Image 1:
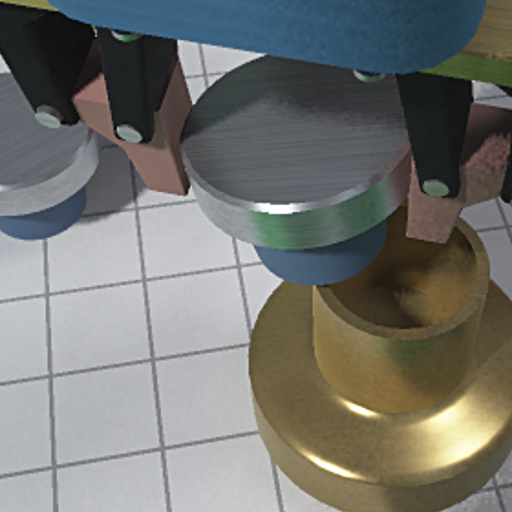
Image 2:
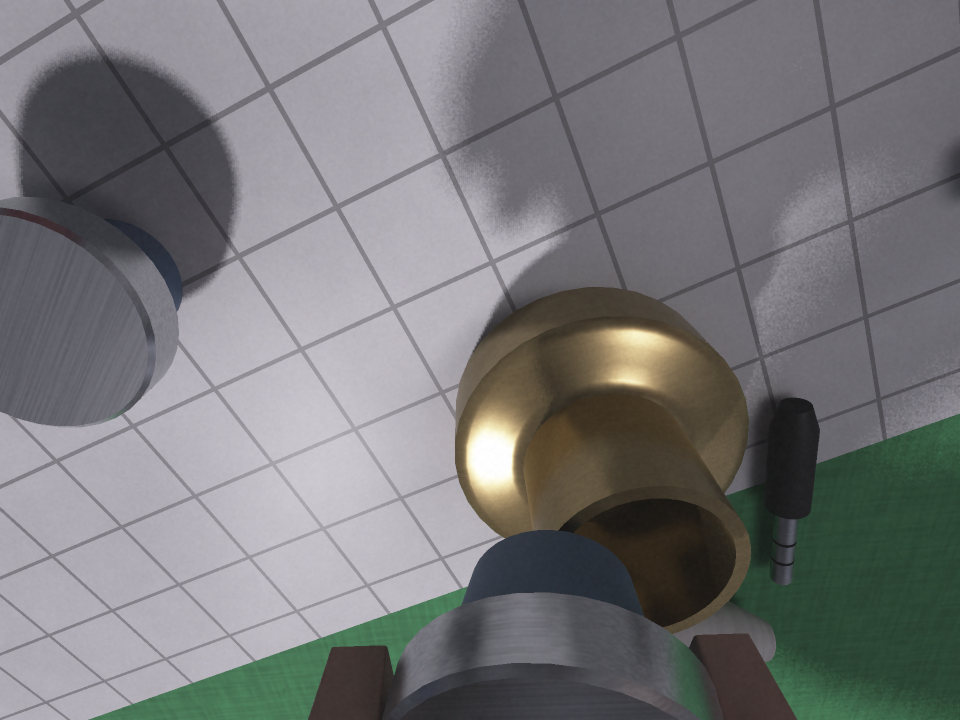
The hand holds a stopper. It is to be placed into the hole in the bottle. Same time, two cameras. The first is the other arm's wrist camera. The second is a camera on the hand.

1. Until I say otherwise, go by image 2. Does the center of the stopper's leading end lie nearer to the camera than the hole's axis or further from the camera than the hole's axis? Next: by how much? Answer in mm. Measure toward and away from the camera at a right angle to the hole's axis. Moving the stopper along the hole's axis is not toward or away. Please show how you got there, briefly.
Image 2: leading end at [550, 593], hole at [644, 569]
Image 1: leading end at [320, 234], hole at [401, 264]
Let g be the gap along the axis, d the offset away from image 2's camera, and s the offset to the right in image 2
s ≈ -17.0 mm
In image 2 it looks -0.7 mm out along the axis: 0.76 g + 0.65 d + 0.07 s = -0.7
In image 1 it looks 4.7 mm out along the axis: 0.61 g - 0.78 d + 0.13 s = 4.7
Solving: g = 4.9 mm, d = -5.0 mm
=> Nearer, 5.0 mm

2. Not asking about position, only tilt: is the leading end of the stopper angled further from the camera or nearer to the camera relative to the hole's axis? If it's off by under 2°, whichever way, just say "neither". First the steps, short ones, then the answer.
Leading end at [550, 593]
20 mm back along its center line: [550, 705]
If it were straight, that would be at [570, 708]
The difference has a component of 5.7 px nearer to the camera
At about 4.47 px/mm, that's 5.7 / 4.47 = 1.3 mm
Its back end leans asin(1.3 / 20) = 4° that way, so its leading end points further from the camera
=> Further
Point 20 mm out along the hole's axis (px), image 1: [407, 203]
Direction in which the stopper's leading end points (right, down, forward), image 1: [0.10, 0.59, 0.80]
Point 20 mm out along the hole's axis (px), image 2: [683, 673]
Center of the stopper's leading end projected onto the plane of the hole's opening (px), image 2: [547, 571]
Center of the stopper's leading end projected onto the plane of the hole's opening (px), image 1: [320, 248]

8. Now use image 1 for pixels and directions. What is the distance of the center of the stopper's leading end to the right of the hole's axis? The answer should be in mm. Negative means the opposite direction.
-17.5

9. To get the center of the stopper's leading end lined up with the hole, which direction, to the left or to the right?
Right

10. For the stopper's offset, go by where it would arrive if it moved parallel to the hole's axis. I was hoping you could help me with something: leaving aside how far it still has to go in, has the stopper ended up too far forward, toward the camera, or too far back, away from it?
back

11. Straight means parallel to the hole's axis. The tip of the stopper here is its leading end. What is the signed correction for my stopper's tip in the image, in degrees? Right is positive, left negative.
-8°

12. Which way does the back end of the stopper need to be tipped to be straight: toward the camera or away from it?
The back end needs to be tipped toward the camera.

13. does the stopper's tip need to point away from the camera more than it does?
yes
